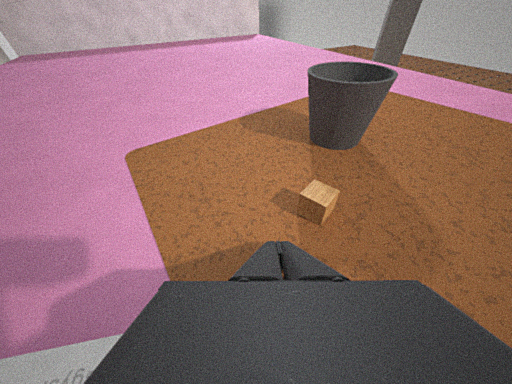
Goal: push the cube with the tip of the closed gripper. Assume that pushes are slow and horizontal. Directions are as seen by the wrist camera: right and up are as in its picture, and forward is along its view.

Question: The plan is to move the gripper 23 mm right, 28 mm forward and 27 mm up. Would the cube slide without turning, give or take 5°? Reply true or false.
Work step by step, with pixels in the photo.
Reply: The push goes from (277, 249) to (302, 204).
In the photo, it goes mostly up.
The center of mass is at (317, 202).
The push's line passes left of the center of mass.
Pushing up, left of the center of mass, turns it clockwise.
Answer: false

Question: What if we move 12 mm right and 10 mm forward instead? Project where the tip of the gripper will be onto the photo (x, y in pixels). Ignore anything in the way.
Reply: (293, 245)
